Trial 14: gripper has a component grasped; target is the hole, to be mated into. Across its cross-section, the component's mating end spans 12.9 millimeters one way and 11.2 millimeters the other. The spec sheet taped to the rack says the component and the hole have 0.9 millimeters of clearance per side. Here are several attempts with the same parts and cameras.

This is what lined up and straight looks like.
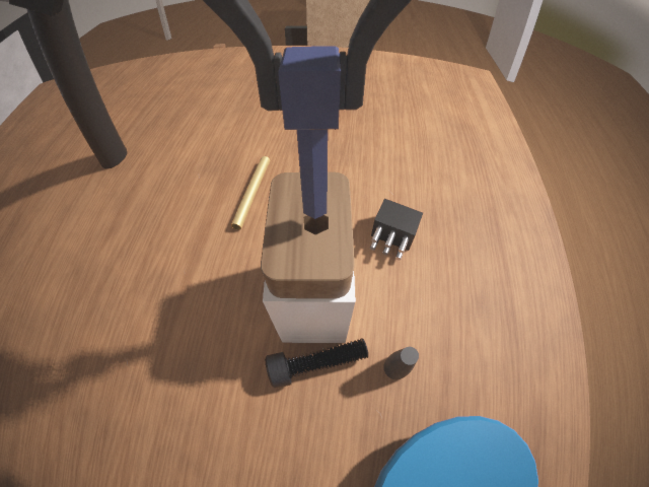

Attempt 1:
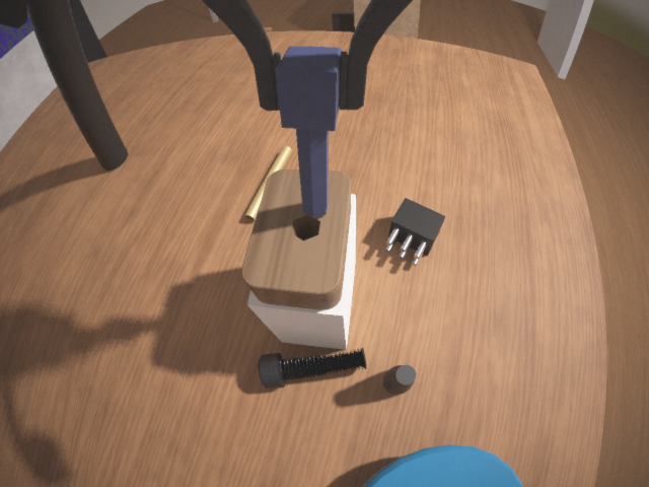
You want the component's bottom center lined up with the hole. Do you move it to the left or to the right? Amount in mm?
Left, 6.2 mm

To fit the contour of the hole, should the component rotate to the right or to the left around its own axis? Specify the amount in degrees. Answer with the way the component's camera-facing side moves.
0 degrees

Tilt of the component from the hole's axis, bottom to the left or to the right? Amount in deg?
Left, 5 degrees

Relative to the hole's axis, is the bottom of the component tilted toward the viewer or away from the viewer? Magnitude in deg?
Toward, 1 degree

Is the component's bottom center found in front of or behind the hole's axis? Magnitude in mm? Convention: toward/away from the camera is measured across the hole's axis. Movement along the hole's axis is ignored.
Behind, 8.5 mm

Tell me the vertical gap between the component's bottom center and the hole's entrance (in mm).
1.1 mm

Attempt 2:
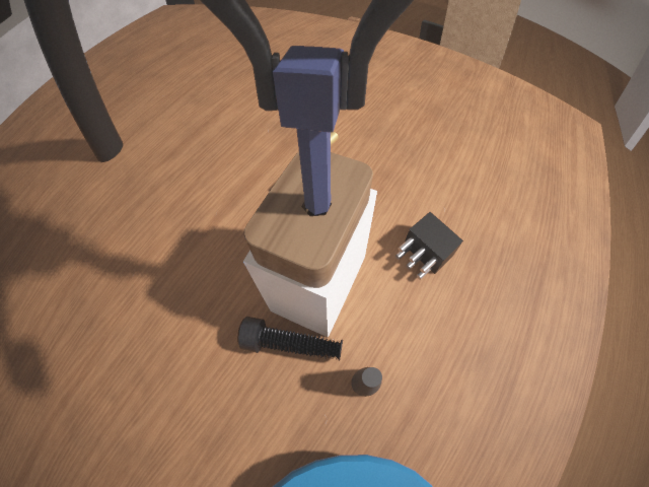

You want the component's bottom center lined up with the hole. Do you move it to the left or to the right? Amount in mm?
Left, 0.8 mm

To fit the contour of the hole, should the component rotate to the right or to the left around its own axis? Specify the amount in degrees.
Left, 12 degrees

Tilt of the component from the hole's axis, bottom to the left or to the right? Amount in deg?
0 degrees

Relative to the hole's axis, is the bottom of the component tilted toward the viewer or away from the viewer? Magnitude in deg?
0 degrees

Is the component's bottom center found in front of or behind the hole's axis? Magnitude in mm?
In front, 0.3 mm

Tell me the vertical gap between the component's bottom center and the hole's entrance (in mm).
0.4 mm

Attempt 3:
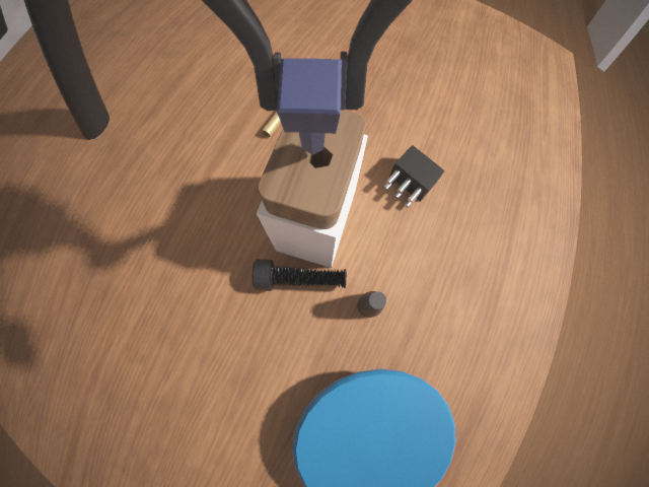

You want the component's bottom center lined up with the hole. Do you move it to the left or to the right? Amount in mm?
Right, 3.3 mm

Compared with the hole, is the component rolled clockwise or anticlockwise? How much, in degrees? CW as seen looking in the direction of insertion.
Anticlockwise, 16 degrees

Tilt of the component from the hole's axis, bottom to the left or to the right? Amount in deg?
0 degrees

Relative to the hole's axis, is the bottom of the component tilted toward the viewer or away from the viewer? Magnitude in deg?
Away, 21 degrees

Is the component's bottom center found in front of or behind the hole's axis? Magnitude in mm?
Behind, 3.6 mm

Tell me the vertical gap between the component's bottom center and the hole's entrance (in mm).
8.3 mm

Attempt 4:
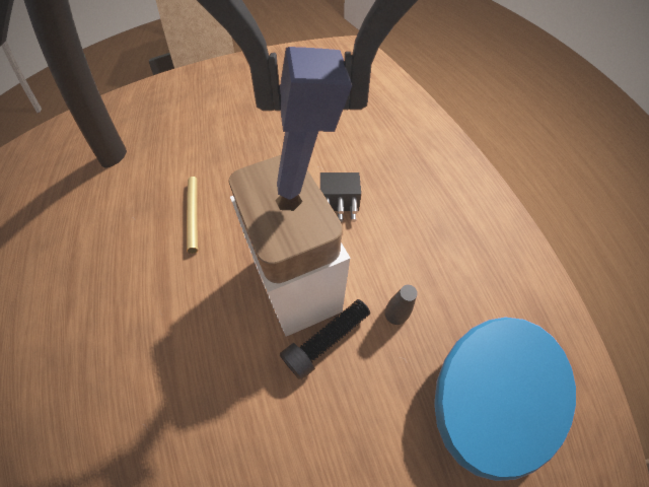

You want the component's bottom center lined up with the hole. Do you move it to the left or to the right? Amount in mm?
Left, 0.6 mm

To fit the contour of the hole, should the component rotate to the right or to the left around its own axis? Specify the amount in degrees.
Right, 15 degrees

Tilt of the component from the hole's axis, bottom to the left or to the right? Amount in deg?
Left, 10 degrees

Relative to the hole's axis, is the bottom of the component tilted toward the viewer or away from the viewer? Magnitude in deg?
Away, 13 degrees

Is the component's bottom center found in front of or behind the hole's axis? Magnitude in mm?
In front, 2.1 mm

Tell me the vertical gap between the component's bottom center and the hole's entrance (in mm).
11.7 mm

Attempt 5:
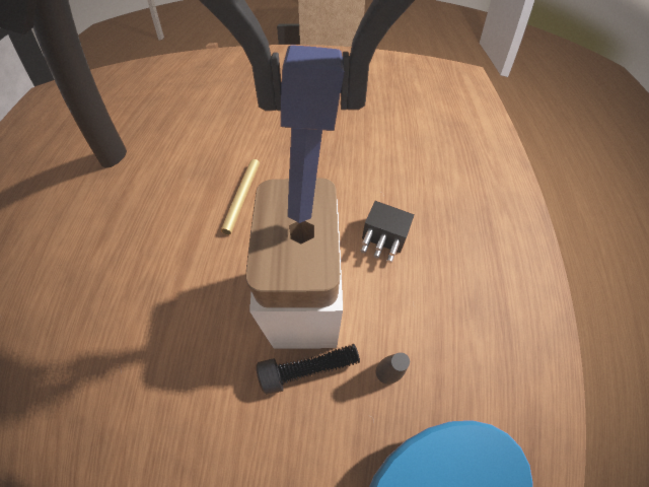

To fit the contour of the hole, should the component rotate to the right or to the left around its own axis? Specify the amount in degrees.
Right, 1 degree

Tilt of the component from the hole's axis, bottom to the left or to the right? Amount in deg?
Left, 7 degrees

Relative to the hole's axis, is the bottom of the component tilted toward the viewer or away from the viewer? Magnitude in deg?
Toward, 3 degrees

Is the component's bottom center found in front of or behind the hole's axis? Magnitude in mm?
Behind, 2.5 mm

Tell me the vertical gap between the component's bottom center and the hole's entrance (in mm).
11.8 mm

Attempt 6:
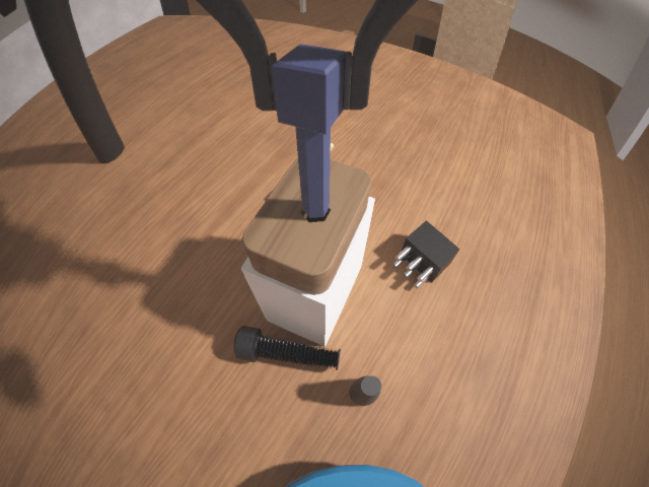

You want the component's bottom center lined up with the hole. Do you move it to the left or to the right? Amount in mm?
Left, 0.2 mm

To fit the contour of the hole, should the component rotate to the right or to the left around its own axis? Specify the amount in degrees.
0 degrees

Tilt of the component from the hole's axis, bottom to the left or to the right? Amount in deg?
0 degrees

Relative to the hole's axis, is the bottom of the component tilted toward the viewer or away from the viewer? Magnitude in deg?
0 degrees

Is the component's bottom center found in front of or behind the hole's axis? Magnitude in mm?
Behind, 0.1 mm

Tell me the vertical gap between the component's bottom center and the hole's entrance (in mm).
1.7 mm
